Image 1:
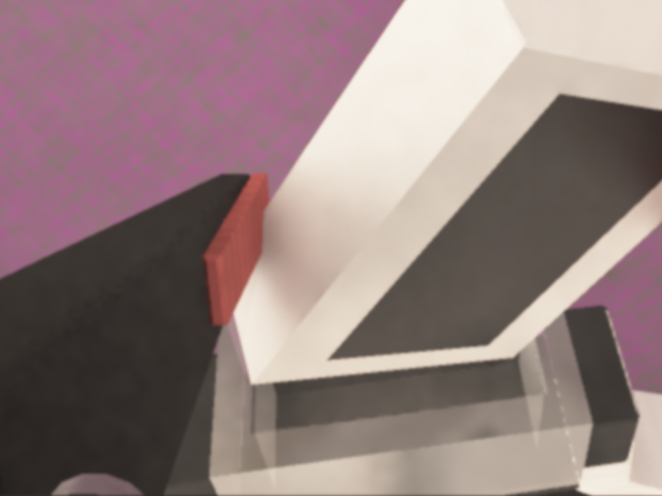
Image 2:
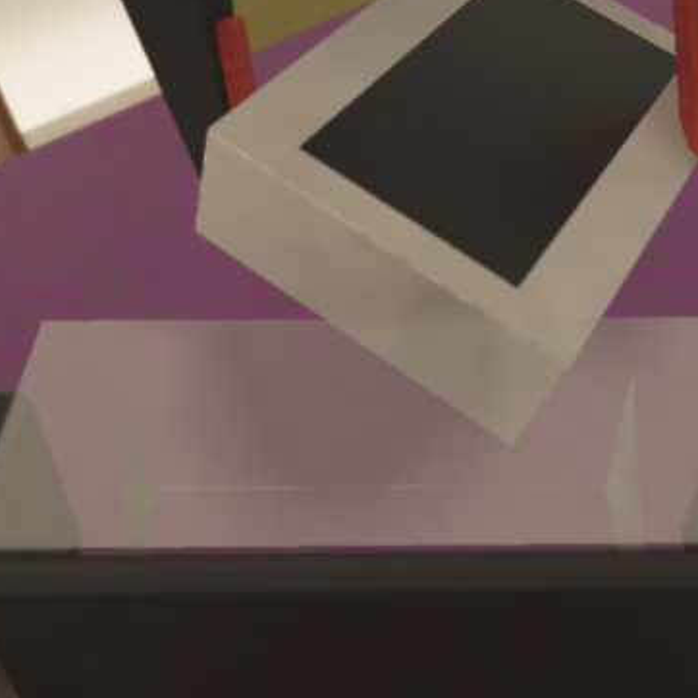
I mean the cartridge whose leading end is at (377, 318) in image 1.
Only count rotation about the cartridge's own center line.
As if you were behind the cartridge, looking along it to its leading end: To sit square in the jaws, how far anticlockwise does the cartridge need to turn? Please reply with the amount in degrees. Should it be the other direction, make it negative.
-25

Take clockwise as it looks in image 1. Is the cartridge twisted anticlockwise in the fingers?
Yes

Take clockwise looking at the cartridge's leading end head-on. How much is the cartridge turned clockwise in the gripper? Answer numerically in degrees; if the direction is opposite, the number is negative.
+25

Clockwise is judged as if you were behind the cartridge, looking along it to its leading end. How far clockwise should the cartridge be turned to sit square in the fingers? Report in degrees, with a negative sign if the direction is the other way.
+25
